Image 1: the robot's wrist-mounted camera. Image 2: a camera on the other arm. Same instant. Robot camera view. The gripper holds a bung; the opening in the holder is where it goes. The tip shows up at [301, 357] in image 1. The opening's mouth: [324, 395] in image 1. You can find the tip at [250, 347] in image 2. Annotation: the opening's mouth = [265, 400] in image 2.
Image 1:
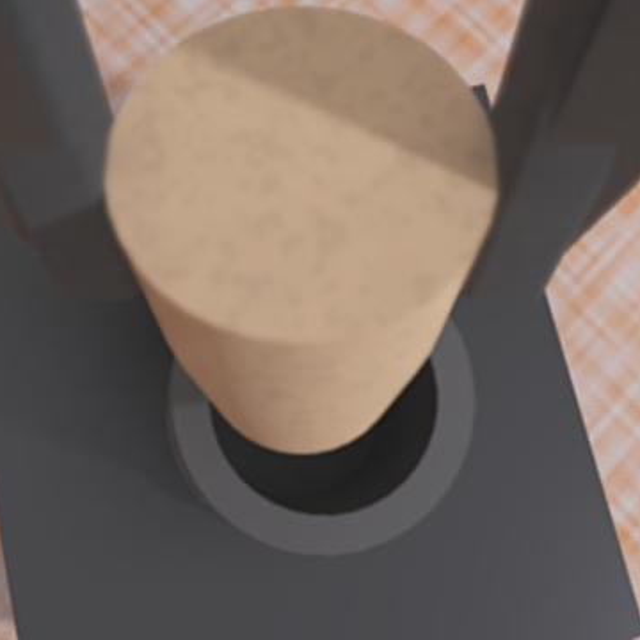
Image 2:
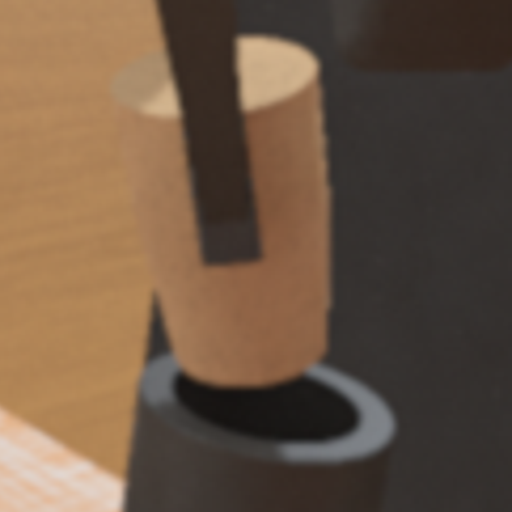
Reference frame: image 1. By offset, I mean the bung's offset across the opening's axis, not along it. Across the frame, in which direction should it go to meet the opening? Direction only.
right
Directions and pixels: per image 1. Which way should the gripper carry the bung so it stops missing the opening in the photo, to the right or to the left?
It should carry it to the right.
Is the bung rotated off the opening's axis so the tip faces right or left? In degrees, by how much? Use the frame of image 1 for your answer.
5 degrees right
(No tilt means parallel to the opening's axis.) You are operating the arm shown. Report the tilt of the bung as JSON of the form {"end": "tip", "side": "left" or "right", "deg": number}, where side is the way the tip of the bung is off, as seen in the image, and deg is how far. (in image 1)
{"end": "tip", "side": "right", "deg": 5}
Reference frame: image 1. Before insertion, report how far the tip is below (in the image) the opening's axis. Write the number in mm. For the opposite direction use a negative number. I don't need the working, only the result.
-3.9
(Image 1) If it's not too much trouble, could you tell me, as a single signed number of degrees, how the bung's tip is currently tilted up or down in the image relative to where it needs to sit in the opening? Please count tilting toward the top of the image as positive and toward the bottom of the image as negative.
-15°
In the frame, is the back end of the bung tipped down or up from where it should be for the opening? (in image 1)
up
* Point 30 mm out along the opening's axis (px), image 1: [363, 380]
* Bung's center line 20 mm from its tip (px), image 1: [301, 285]
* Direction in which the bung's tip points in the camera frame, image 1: [0.00, 0.47, 0.88]
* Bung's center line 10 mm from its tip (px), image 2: [241, 286]
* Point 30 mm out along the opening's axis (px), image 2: [293, 211]
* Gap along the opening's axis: 9.6 mm
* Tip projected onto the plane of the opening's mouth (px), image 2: [241, 407]
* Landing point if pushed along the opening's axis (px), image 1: [294, 363]
